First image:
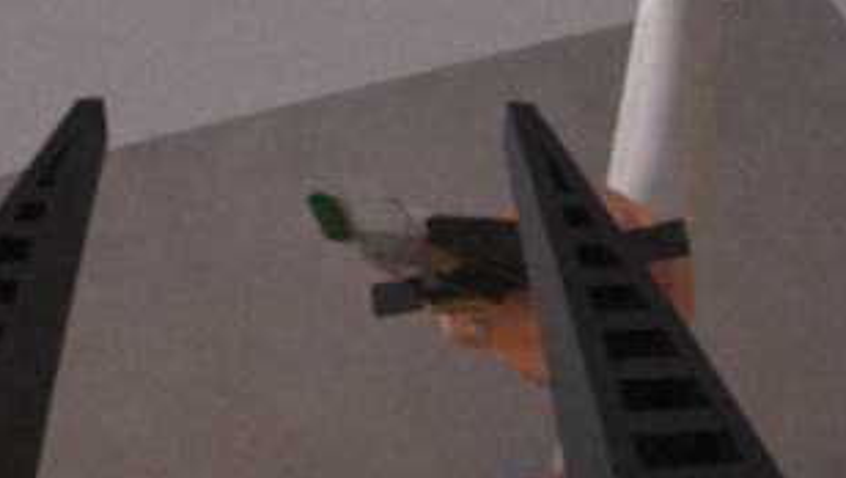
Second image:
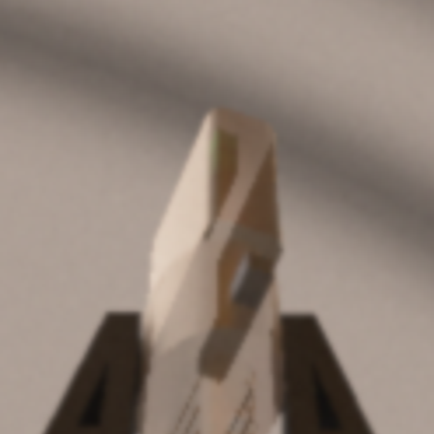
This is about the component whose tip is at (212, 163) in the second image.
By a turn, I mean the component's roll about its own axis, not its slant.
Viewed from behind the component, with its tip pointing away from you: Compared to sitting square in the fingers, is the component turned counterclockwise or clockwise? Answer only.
clockwise

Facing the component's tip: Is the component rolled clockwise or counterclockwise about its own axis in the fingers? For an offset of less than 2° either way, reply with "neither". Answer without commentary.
counterclockwise

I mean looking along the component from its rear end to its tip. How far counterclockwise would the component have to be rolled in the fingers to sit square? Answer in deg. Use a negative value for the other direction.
20.5

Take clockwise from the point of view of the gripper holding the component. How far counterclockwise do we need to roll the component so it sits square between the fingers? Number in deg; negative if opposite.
20.5
